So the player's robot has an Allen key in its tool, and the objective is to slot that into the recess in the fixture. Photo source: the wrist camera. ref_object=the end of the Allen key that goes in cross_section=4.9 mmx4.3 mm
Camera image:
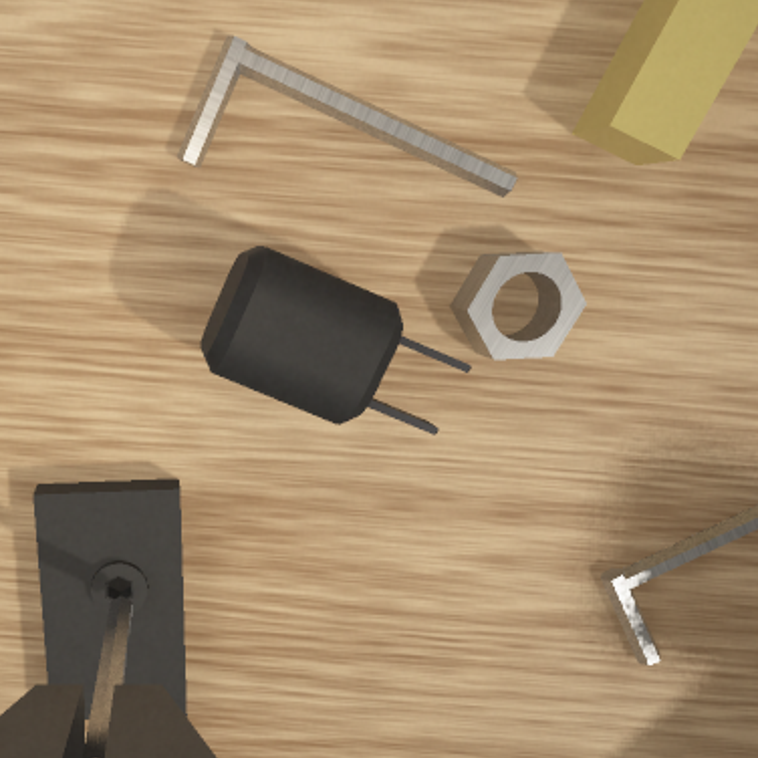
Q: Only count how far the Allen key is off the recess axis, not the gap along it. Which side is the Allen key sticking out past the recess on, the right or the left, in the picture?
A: right

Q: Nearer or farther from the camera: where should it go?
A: nearer

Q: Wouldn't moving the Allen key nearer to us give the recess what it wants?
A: Yes

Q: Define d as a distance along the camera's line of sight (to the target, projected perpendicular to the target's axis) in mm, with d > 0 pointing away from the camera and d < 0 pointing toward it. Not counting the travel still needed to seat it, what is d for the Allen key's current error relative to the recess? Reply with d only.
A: 0.8

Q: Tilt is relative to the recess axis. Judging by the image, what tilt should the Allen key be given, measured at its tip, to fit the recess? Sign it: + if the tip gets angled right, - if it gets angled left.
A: -2°
